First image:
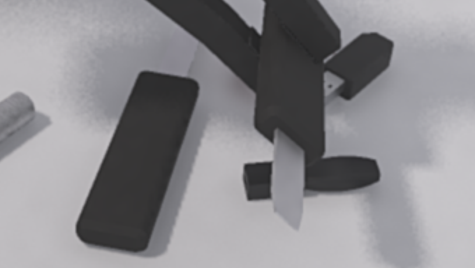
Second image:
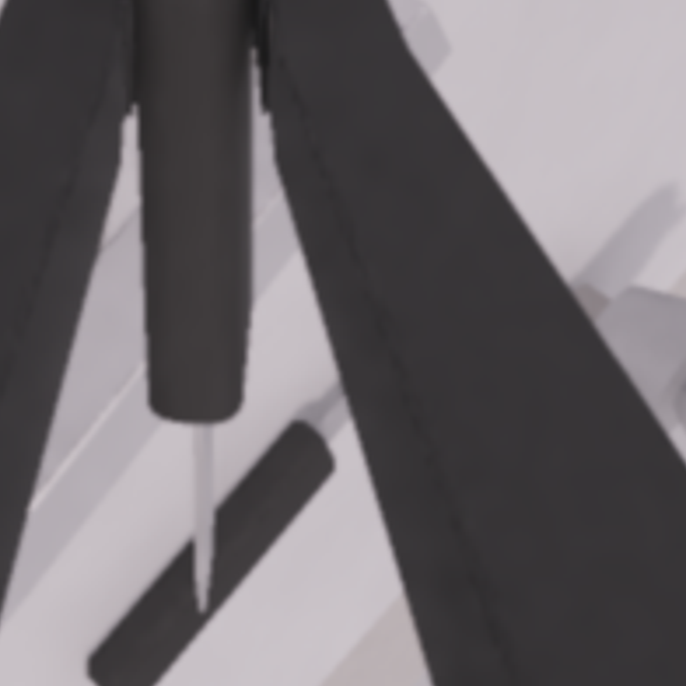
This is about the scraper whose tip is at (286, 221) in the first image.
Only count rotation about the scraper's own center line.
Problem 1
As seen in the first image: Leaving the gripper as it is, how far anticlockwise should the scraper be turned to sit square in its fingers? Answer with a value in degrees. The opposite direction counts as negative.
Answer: -6.2

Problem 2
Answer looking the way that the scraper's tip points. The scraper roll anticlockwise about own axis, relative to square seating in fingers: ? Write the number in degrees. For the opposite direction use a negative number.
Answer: -6.2
